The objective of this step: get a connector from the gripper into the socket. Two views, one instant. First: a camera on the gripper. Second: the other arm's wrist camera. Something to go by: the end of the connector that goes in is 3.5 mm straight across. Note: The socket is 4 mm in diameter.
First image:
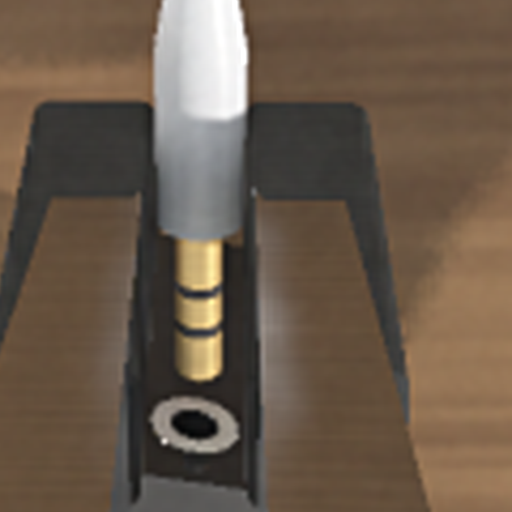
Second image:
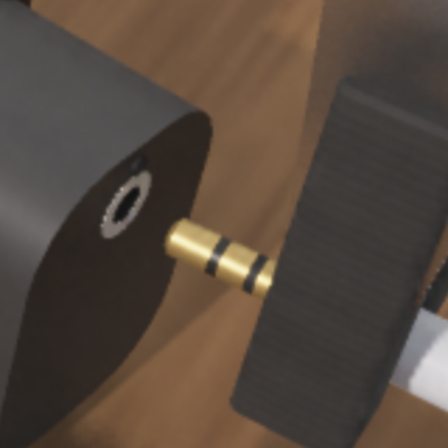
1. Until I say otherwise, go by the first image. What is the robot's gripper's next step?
Swing the connector's back end 9° right, pivoting on its tip. Then push it straight in.
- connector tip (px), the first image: (199, 371)
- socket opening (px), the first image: (194, 425)
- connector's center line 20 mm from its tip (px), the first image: (200, 147)
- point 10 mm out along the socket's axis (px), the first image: (215, 319)
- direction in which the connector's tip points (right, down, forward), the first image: [0.00, 0.93, 0.37]
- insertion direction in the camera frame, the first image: [-0.16, 0.92, 0.37]
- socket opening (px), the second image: (126, 205)
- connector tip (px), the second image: (171, 233)
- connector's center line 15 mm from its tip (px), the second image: (329, 309)
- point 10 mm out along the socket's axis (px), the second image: (219, 263)
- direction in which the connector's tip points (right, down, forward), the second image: [-0.82, -0.43, 0.37]
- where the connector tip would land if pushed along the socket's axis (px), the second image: (127, 206)
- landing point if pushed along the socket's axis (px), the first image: (189, 420)
